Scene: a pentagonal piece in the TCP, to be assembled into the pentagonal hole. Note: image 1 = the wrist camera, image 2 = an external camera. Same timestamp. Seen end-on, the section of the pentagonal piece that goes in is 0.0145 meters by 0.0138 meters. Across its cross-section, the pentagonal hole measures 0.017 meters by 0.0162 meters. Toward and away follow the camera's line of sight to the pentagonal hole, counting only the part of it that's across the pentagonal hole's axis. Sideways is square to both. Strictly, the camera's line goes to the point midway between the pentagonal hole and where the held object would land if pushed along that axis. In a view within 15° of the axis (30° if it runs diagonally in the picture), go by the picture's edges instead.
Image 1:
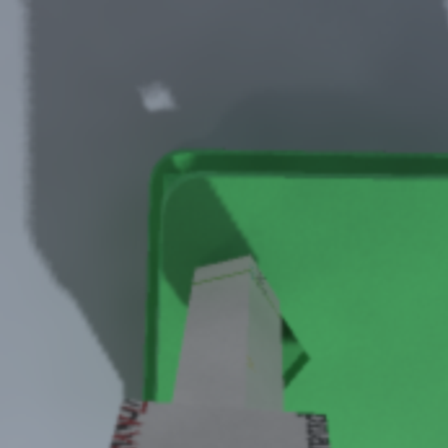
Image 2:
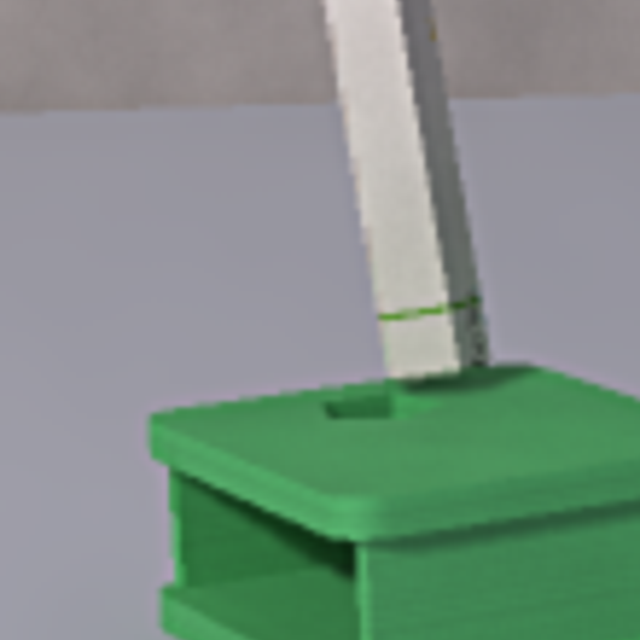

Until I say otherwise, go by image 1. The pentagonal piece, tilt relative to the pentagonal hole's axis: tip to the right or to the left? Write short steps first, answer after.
Tip at (232, 296)
50 mm back along its center line: (222, 424)
If it were straight, that would be at (290, 405)
The difference has a component of 69.0 px to the left
At about 8.2 px/mm, that's 69.0 / 8.2 = 8.4 mm
Its back end leans asin(8.4 / 50) = 10° that way, so its tip points to the right
Answer: Right
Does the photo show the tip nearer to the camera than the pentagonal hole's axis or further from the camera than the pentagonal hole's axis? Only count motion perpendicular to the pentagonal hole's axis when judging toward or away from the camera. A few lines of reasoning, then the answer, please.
Image 1: tip at (232, 296), pentagonal hole at (257, 358)
Image 2: tip at (436, 374), pentagonal hole at (379, 406)
Let g be the gap along the axis, d the offset away from image 1's camera, and s the offset to the right in image 1
s ≈ 1.0 mm
In image 1 it looks -10.6 mm out along the axis: 0.35 g + 0.94 d - 0.01 s = -10.6
In image 2 it looks 4.0 mm out along the axis: 0.98 g - 0.16 d - 0.12 s = 4.0
Solving: g = 2.2 mm, d = -12.1 mm
Answer: Nearer
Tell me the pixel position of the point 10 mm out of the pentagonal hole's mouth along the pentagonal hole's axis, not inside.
(267, 378)
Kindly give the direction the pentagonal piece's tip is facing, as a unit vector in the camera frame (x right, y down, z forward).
[0.09, -0.43, 0.90]
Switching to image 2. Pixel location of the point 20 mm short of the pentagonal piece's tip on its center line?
(411, 227)
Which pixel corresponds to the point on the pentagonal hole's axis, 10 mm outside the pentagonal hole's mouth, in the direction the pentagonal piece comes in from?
(375, 332)
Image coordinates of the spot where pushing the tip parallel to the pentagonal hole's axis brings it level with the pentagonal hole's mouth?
(437, 390)
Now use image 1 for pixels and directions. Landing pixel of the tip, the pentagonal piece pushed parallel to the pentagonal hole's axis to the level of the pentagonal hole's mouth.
(230, 293)
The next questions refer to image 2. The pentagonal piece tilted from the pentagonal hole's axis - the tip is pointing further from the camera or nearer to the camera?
Nearer
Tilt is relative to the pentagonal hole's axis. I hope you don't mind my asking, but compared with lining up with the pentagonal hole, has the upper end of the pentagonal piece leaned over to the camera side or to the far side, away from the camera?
Far side
